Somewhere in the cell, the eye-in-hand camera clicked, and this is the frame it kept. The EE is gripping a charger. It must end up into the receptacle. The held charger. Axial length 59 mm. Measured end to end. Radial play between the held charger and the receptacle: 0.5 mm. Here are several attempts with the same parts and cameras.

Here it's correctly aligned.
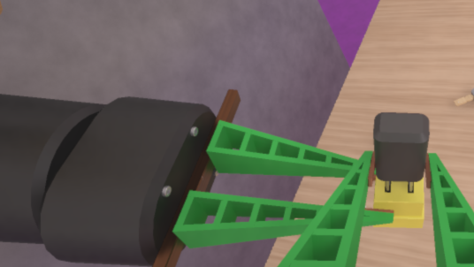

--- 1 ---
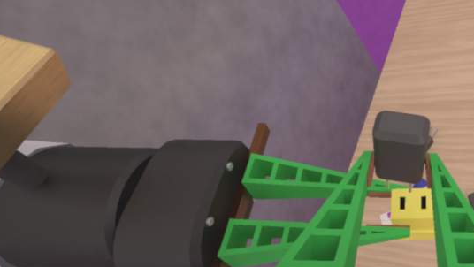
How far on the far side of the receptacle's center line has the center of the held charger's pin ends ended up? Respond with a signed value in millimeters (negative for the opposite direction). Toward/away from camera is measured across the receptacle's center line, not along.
+2.1

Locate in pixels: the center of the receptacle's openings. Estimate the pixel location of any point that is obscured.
(413, 202)

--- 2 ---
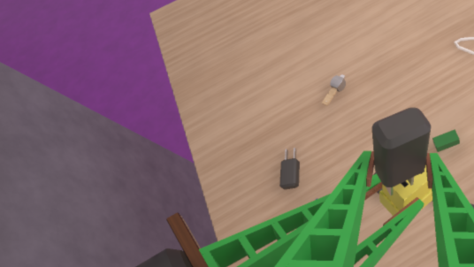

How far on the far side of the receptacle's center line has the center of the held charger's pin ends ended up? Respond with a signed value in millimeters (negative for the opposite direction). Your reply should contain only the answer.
-9.8

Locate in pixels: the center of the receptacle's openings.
(410, 174)

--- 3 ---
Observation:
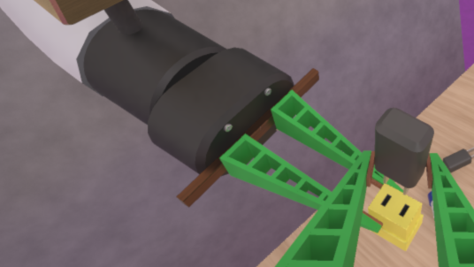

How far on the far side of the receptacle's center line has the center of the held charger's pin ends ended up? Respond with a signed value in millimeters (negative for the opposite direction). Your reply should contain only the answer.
+1.7

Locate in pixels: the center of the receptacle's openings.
(395, 205)
